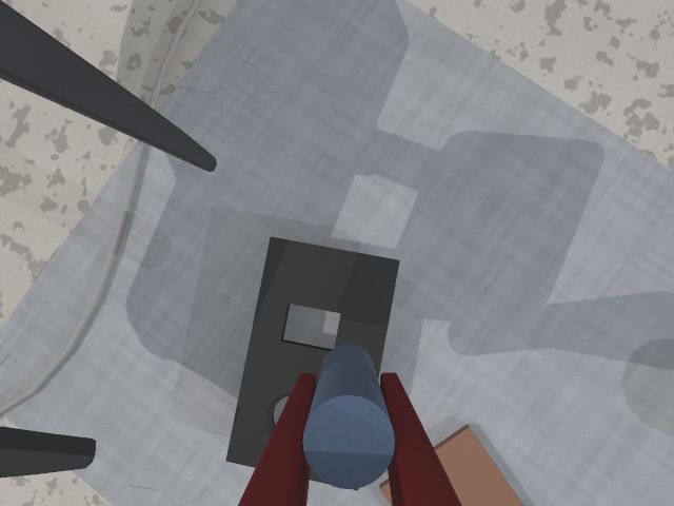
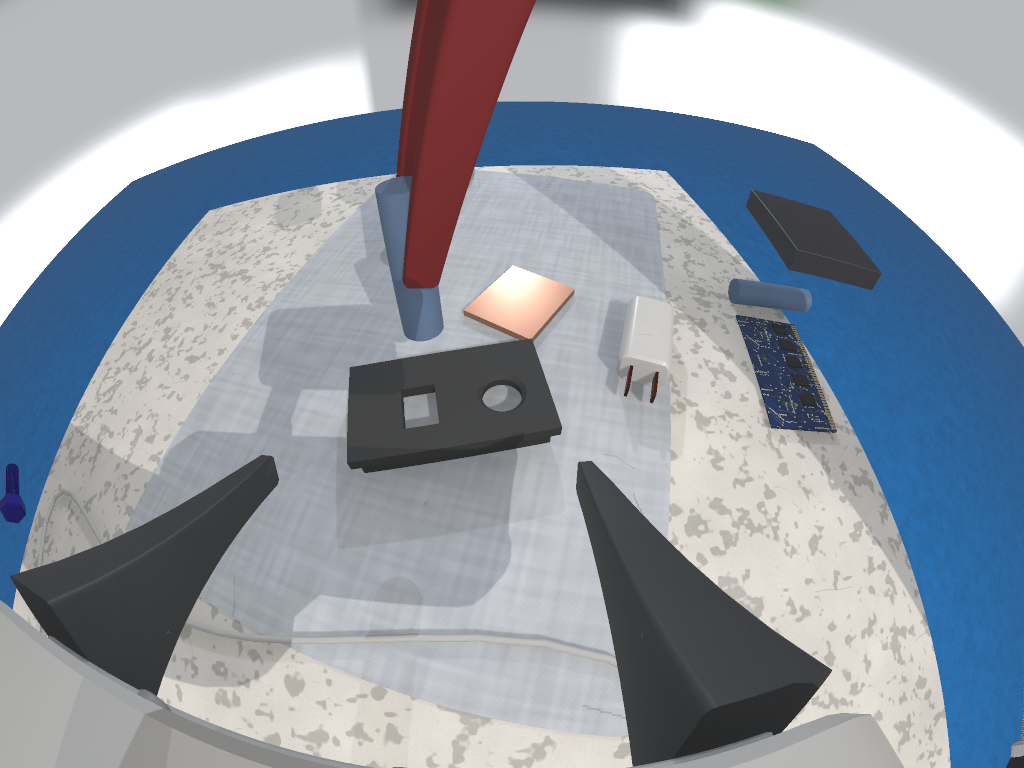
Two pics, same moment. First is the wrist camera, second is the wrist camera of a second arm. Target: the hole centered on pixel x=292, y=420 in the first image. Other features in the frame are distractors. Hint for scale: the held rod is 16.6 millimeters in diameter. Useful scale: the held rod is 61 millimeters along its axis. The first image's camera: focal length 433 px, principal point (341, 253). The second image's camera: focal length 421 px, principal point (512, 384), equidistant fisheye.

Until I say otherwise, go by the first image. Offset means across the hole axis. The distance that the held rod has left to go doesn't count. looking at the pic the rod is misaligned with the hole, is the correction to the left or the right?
to the left
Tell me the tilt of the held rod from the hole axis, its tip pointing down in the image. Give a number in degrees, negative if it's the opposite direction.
-1
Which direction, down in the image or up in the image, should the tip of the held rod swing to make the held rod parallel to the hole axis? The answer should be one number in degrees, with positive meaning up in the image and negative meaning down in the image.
-1
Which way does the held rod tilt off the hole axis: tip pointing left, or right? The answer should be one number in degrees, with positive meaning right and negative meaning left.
-3
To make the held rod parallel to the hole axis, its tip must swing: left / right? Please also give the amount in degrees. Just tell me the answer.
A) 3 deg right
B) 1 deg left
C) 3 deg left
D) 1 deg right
A
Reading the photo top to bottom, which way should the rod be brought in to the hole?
Toward the bottom
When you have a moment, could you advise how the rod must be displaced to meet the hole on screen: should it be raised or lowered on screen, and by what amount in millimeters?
Lowered, 25 mm
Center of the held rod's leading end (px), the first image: (348, 369)
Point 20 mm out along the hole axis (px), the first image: (282, 438)
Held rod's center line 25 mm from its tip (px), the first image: (348, 390)
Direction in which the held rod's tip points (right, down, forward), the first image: [0.01, 0.06, 1.00]
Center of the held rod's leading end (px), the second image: (423, 327)
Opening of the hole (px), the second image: (502, 392)
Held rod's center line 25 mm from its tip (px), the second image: (414, 276)
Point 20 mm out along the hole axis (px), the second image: (501, 361)
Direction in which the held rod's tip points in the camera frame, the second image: [0.00, 0.67, 0.75]
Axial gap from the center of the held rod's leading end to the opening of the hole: 28 mm
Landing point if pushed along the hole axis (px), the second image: (432, 372)
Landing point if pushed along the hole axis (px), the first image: (351, 355)
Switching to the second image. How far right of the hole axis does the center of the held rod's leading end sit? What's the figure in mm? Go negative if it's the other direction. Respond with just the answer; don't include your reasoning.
-29
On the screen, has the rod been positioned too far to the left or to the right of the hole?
It has been positioned too far to the left.
